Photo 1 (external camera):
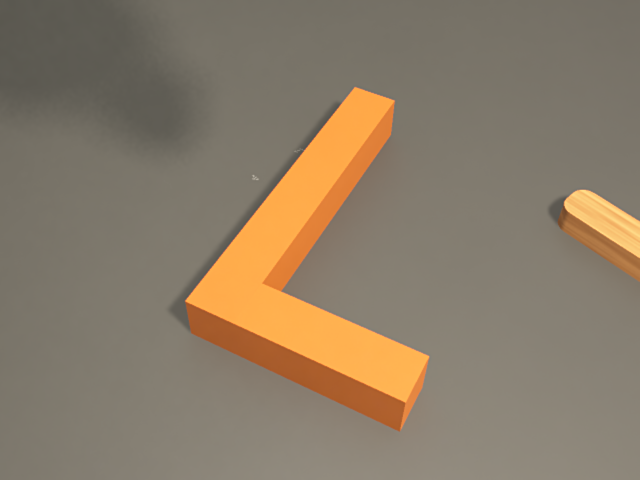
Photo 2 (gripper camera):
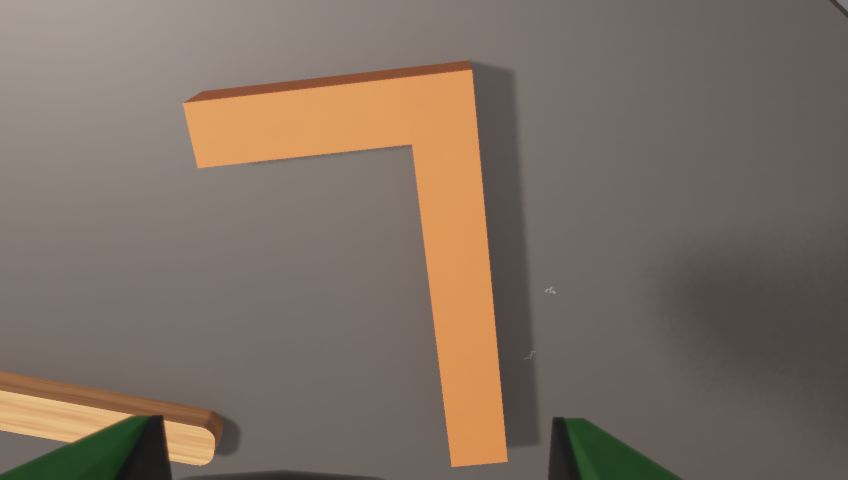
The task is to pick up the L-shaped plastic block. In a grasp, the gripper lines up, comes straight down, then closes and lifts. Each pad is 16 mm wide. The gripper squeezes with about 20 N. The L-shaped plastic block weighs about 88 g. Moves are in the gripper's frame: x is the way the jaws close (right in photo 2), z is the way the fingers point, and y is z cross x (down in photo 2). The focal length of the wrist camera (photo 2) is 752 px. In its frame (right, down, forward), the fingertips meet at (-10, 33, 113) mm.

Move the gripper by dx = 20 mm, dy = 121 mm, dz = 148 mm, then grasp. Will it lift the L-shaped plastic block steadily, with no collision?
No.
